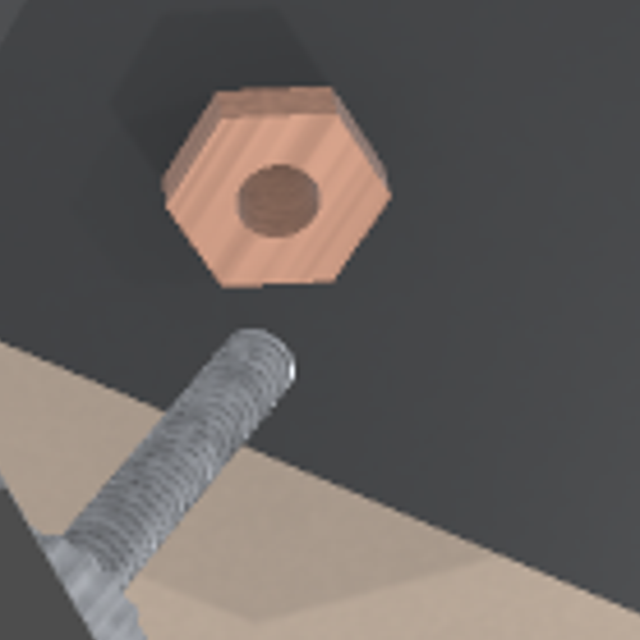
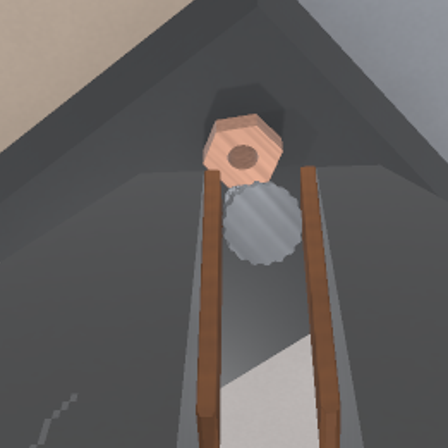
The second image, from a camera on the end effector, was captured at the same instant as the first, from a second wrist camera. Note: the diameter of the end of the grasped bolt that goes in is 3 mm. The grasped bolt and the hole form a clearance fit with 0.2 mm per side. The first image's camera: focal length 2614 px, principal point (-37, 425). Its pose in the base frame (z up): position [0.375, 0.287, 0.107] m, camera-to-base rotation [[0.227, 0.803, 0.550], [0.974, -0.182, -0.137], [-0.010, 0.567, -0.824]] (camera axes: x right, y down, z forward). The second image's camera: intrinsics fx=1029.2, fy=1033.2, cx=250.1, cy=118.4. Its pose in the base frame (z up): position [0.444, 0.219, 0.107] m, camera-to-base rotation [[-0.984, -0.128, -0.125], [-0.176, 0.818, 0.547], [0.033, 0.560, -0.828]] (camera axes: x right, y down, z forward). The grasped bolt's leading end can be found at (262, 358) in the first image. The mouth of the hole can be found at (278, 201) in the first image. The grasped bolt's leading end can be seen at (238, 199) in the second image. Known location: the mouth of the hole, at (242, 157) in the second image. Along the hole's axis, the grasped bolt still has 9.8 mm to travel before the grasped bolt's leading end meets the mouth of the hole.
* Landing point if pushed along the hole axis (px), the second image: (236, 144)
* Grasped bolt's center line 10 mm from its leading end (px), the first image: (135, 511)
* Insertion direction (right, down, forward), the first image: [0.01, -0.57, 0.82]
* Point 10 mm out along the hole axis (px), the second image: (245, 213)
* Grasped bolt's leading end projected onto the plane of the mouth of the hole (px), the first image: (242, 230)
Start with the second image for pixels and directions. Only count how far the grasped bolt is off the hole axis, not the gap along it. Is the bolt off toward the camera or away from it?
toward
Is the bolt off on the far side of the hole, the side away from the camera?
No
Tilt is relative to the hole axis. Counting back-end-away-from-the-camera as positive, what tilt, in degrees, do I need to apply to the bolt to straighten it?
31 degrees
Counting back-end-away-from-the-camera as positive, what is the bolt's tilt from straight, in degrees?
-31 degrees
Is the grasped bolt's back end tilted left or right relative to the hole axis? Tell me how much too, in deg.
Right, 7°
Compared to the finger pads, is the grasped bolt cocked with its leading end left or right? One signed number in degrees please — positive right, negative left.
-8
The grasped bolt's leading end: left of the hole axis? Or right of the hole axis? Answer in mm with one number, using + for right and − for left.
-1
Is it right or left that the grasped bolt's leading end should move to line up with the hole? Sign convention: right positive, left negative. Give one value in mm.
+1
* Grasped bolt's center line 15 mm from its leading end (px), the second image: (258, 219)
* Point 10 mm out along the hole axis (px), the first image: (301, 331)
